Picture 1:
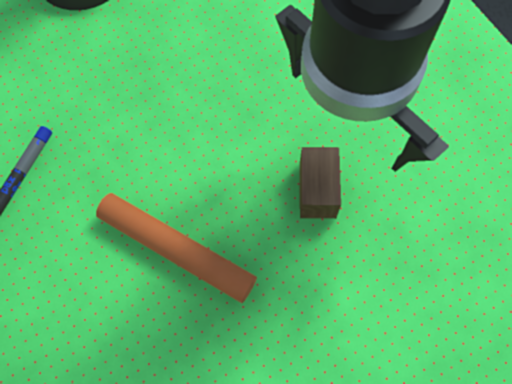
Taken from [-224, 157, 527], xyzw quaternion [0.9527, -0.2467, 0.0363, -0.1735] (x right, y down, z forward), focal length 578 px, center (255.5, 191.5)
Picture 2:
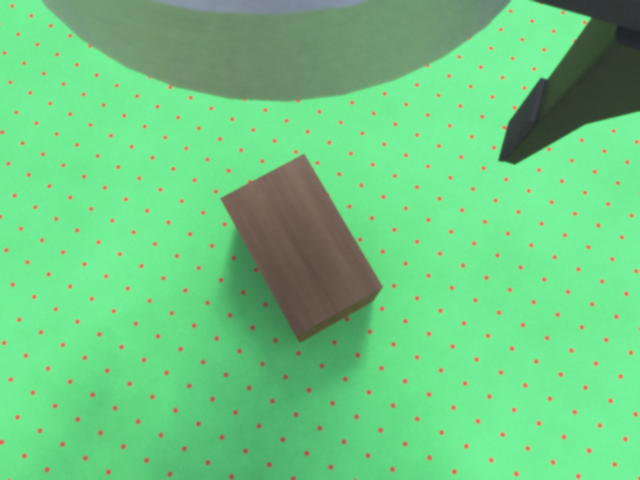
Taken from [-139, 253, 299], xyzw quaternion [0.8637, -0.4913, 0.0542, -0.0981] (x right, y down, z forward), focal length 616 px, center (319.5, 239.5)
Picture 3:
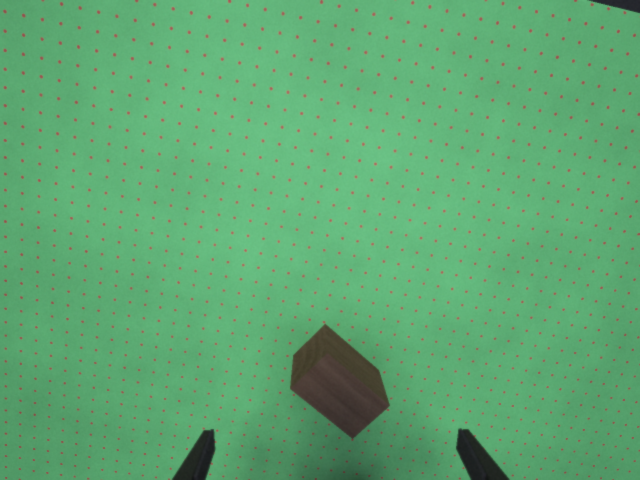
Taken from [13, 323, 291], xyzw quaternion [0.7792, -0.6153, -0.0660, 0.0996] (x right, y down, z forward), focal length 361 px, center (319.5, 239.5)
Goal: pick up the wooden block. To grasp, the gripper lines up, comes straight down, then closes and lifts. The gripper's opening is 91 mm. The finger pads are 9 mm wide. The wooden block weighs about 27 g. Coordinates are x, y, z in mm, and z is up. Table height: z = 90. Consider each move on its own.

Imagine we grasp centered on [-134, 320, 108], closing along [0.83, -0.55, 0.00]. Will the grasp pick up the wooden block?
No

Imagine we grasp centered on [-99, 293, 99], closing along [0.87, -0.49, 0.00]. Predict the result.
It's held firmly, and lifts cleanly.

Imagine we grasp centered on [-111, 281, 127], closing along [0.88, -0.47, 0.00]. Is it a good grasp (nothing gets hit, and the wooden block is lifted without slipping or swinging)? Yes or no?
No

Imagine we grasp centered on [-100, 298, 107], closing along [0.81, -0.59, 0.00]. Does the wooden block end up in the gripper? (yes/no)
yes

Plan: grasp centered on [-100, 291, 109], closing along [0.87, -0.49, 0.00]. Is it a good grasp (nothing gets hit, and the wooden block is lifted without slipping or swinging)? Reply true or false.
true

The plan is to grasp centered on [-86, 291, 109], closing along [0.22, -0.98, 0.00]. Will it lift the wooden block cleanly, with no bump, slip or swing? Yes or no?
No

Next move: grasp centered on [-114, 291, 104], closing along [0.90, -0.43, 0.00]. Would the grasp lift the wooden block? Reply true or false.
true

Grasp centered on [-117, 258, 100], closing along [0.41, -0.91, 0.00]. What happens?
It slips out as the fingers close.

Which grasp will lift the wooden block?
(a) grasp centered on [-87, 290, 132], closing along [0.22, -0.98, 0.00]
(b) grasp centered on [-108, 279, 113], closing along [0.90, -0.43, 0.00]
(b)

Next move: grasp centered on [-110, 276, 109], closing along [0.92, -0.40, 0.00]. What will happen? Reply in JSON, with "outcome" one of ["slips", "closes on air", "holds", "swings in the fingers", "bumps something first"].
{"outcome": "holds"}
